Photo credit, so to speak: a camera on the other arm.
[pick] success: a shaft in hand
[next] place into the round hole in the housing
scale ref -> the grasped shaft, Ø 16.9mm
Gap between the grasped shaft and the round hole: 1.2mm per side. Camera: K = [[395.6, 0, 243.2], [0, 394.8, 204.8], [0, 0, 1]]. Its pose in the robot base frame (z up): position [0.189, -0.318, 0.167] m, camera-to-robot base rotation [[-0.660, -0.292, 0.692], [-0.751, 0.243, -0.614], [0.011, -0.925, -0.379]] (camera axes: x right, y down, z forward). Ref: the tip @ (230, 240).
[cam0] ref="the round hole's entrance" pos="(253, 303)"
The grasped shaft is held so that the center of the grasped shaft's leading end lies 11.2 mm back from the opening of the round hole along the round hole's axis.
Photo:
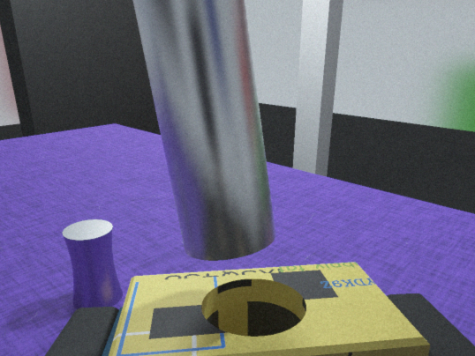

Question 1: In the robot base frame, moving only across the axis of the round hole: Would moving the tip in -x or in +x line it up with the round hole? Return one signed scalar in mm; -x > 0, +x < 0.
5

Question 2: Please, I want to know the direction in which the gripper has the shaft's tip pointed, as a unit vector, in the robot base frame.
[-0.17, -0.06, -0.98]

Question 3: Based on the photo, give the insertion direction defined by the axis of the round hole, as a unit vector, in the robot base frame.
[-0.07, 0.04, -1.00]

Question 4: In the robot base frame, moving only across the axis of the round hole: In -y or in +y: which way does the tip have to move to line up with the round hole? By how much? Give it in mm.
-y, 1 mm

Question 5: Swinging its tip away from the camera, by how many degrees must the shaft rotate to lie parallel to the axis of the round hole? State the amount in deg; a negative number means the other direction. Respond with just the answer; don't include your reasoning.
1

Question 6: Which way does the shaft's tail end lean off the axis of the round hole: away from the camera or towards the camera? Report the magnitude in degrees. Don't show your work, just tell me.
Away, 1 degree

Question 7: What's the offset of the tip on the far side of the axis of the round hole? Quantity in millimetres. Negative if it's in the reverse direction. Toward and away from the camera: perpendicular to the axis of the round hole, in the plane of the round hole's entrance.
3

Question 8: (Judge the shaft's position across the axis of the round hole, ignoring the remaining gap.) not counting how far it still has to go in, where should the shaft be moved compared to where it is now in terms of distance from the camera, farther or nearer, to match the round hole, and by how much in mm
nearer, 3 mm
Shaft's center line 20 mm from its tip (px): (211, 131)
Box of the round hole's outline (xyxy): [201, 278, 306, 336]
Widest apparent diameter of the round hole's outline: 105 px
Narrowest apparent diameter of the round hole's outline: 58 px
